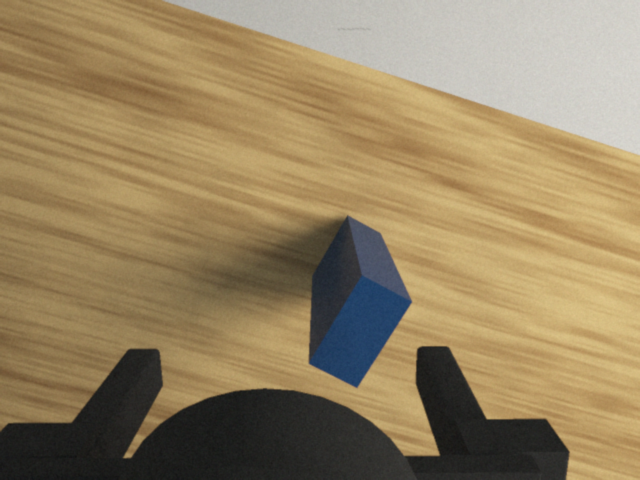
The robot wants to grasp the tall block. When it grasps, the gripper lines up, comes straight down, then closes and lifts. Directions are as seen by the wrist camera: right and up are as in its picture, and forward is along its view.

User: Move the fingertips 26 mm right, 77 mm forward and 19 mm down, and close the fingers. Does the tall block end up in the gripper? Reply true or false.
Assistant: false

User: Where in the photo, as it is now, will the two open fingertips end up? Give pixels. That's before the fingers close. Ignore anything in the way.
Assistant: [272, 366] and [441, 364]

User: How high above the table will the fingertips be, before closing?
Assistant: 62 mm

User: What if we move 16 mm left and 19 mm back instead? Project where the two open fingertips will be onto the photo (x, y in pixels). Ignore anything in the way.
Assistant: [82, 383] and [368, 381]

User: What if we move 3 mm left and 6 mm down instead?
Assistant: [153, 385] and [405, 383]

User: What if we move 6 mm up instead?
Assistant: [163, 346] and [414, 343]

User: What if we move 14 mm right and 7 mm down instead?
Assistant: [210, 387] and [462, 385]

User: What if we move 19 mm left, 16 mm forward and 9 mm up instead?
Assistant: [120, 327] and [348, 325]

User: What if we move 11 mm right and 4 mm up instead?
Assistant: [198, 351] and [450, 349]

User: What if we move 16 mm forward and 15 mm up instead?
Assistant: [177, 308] and [406, 306]
